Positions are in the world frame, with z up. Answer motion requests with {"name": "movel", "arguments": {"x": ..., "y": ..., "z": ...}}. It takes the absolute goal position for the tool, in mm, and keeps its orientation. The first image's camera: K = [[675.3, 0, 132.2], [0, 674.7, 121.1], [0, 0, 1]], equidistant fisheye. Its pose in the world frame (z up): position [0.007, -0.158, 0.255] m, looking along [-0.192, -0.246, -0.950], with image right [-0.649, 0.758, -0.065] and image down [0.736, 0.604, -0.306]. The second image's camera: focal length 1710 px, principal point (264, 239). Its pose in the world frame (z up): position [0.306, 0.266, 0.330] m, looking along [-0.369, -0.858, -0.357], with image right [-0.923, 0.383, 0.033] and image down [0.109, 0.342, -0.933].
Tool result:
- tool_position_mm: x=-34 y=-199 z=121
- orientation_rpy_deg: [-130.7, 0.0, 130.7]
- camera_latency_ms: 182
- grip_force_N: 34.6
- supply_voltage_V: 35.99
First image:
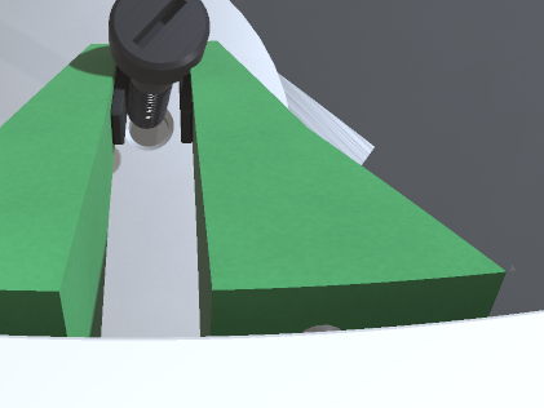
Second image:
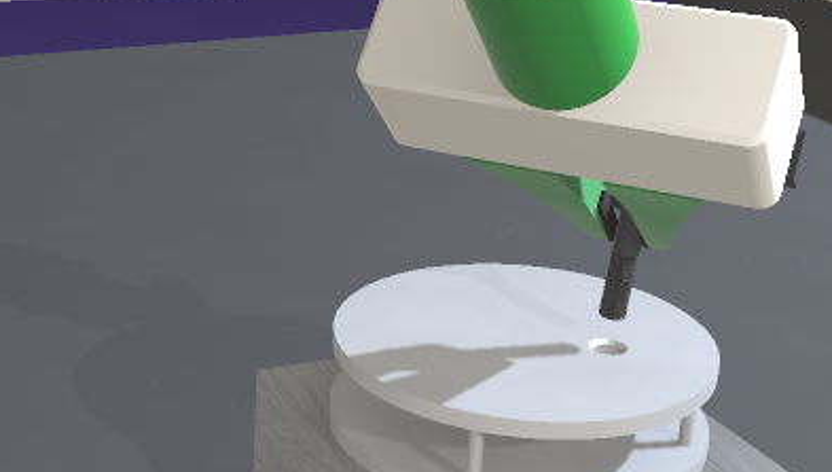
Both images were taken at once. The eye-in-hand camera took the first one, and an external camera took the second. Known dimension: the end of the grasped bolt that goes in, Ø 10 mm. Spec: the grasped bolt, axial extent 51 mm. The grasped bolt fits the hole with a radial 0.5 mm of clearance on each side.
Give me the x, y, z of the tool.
x=-34 y=-199 z=121

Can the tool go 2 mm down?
{"name": "movel", "arguments": {"x": -34, "y": -199, "z": 119}}
